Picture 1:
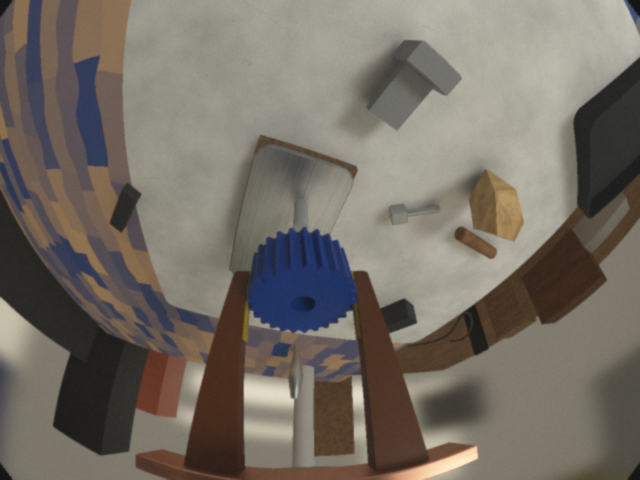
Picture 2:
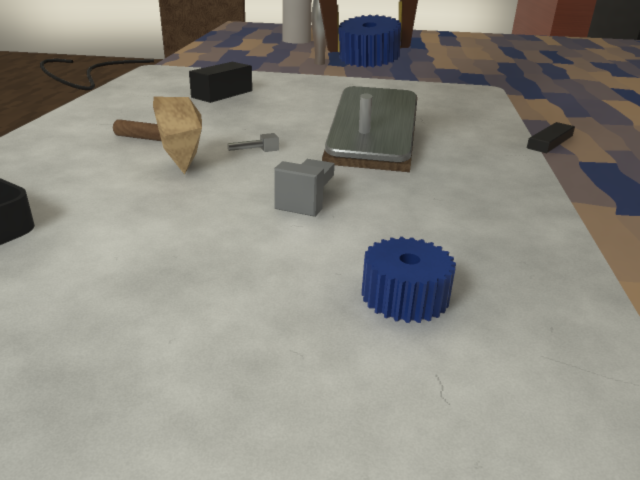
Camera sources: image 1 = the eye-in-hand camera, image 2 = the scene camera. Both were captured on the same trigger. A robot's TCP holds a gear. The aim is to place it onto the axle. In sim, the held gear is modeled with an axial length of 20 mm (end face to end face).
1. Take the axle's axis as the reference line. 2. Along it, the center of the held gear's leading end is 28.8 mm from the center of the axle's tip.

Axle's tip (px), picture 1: (300, 229)
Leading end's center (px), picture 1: (299, 266)
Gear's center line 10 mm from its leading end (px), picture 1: (301, 284)
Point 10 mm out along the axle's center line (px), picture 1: (300, 241)
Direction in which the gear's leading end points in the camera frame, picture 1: [-0.12, -0.60, 0.79]
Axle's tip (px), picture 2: (366, 96)
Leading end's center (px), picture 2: (369, 55)
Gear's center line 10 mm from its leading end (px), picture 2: (369, 40)
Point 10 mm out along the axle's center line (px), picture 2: (367, 82)
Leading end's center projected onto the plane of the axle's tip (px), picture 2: (367, 96)
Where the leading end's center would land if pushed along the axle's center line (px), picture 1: (299, 228)

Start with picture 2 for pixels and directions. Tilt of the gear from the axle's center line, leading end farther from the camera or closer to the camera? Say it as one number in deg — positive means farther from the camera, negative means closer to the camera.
0

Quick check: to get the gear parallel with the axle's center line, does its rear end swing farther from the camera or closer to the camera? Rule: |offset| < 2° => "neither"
neither
